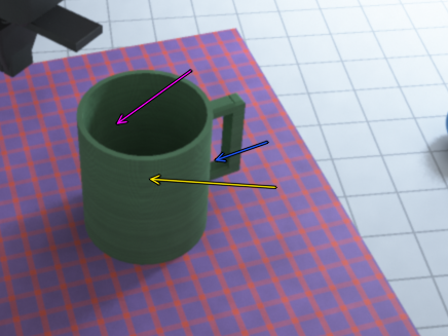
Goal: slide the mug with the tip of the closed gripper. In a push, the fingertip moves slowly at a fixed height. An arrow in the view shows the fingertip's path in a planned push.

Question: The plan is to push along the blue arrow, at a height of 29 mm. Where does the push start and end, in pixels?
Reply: From [267, 142] to [216, 159]

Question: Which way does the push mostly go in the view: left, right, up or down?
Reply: left

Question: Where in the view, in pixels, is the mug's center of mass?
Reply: [153, 172]

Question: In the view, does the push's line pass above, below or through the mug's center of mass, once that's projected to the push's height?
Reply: Through it

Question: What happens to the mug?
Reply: It slides along with almost no turn.
